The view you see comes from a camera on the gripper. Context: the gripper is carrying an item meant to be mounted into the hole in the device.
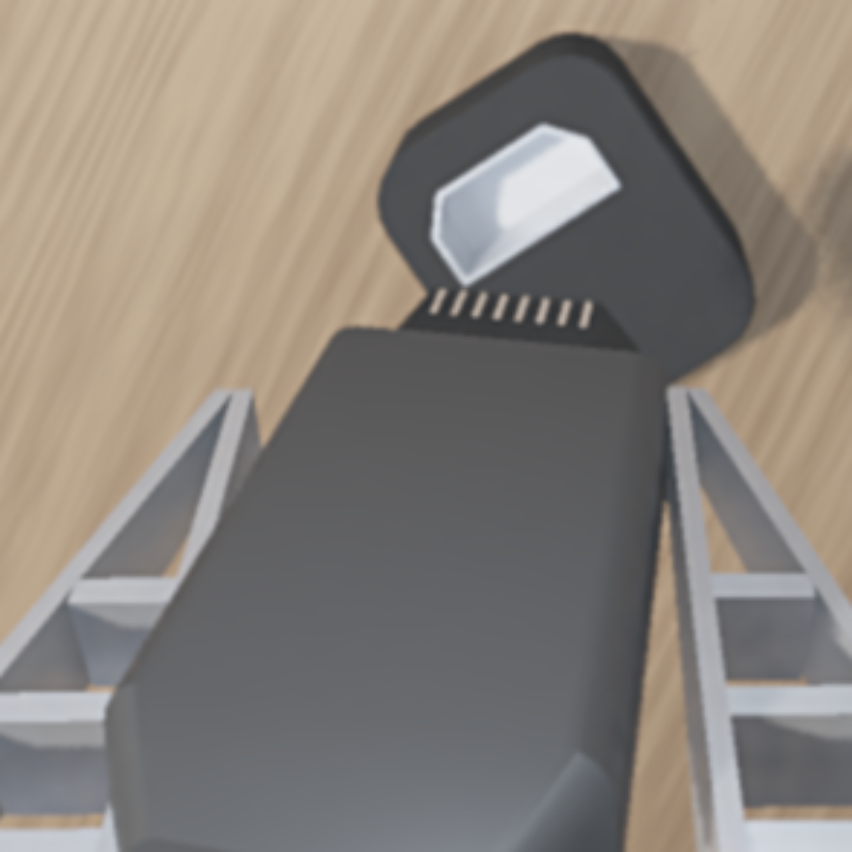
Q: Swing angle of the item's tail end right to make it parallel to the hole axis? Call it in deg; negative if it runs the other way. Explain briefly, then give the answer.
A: Tip at [517, 345]
30 mm back along its center line: [421, 621]
If it were straight, that would be at [485, 586]
The difference has a component of 57.6 px left
At about 15.5 px/mm, that's 57.6 / 15.5 = 3.7 mm
Its tail end leans asin(3.7 / 30) = 7° that way, so its tip points right
=> 7

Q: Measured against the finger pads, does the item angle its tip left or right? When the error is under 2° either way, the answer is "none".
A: right

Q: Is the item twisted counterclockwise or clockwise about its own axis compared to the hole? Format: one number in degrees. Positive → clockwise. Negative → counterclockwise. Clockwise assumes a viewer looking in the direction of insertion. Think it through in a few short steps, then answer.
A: Across its tip, its midline runs from [399, 333] to [639, 356]
Matched to the hole, that would run from [421, 396] to [618, 290]
So it's rolled about 34° clockwise
=> 34

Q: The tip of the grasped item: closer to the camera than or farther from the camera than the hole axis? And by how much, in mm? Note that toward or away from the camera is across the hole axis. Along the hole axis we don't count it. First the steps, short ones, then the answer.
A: Tip at [517, 345], hole at [515, 197]
Gap along the axis ≈ 44.6 mm
Pushed straight in, it lands at [541, 164]
Its miss has a component of 36.7 px closer to the camera
Scale that way ≈ 7.64 px/mm
Offset = 36.7 / 7.64 = 4.8 mm
=> closer, 4.8 mm

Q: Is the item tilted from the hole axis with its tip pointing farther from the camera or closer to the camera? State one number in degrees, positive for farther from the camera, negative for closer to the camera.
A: -7

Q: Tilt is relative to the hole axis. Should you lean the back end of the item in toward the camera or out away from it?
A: toward
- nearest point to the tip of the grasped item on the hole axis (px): [481, 391]
